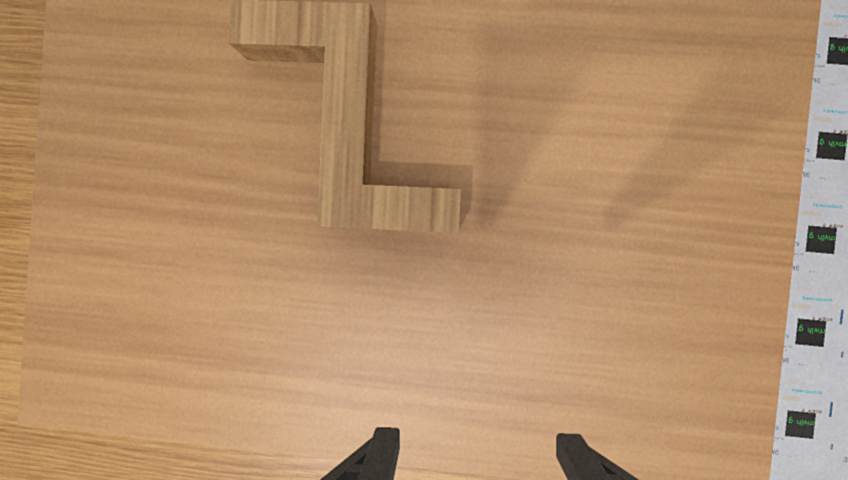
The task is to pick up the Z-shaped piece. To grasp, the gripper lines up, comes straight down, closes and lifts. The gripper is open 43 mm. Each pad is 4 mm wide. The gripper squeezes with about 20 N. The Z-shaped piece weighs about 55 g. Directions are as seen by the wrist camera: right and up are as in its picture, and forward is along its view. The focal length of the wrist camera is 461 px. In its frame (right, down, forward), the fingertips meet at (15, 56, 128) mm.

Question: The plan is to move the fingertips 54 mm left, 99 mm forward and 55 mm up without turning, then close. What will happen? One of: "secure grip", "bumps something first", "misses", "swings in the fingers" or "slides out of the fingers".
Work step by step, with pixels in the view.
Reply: Open fingertips: (301, 241) and (388, 242)
Their height above the table: 13 mm
Way in: clear.
Between the pads: nothing. They close 4 mm to the side of it.
Answer: misses

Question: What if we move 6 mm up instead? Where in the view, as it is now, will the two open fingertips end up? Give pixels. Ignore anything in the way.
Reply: (400, 418) and (555, 423)

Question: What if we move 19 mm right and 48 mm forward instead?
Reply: (454, 385) and (568, 389)

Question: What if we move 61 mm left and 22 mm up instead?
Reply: (183, 361) and (335, 365)

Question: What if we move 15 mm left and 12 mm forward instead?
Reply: (354, 422) and (495, 427)
